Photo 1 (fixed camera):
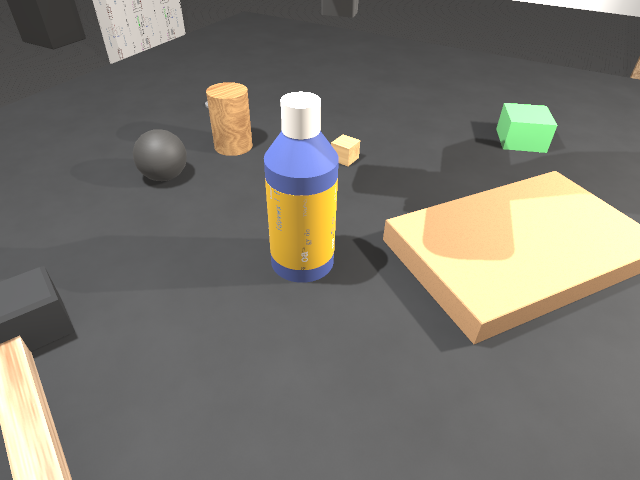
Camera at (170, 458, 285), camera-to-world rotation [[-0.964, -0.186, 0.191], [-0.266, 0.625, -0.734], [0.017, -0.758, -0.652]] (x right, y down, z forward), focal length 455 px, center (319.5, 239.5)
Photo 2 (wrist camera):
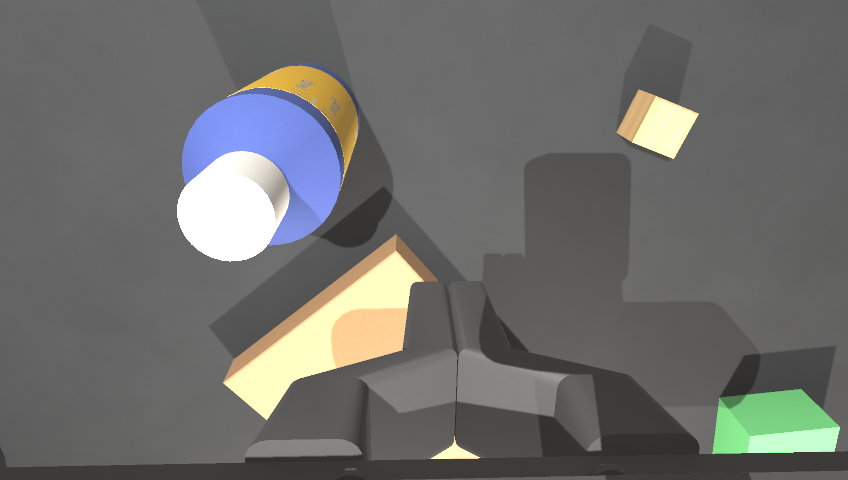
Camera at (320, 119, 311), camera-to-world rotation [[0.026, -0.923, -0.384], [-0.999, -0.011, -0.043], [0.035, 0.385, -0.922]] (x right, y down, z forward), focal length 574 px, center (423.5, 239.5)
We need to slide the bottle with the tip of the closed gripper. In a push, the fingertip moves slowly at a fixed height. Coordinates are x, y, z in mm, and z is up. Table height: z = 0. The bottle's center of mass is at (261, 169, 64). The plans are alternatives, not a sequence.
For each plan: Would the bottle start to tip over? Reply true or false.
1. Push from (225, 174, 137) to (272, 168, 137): true
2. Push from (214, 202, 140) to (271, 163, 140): true
